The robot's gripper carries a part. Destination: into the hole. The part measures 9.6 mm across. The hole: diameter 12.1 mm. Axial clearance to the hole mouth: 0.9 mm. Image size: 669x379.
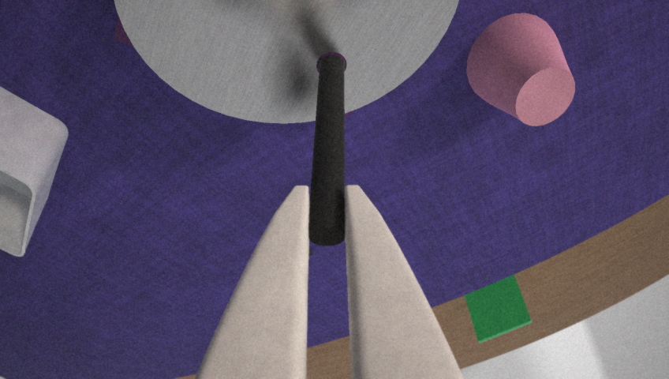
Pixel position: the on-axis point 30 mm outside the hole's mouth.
(340, 107)
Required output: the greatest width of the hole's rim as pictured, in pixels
30 px
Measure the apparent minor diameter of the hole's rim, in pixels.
26 px
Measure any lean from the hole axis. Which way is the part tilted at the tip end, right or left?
Right
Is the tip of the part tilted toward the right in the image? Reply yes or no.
yes
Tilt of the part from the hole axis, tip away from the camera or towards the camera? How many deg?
towards, 4°
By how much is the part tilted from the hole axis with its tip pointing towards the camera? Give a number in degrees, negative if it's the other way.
4
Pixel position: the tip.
(331, 64)
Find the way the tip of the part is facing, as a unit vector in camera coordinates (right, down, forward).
[0.02, -0.79, 0.61]
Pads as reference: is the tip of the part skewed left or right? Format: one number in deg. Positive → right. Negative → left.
2
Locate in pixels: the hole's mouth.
(331, 65)
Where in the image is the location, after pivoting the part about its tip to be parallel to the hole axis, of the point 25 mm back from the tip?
(339, 99)
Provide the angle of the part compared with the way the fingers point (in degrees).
6°
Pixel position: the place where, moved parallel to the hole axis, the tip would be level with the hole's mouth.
(331, 63)
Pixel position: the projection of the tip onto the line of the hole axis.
(331, 66)
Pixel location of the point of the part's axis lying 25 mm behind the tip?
(330, 104)
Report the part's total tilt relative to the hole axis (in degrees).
8°
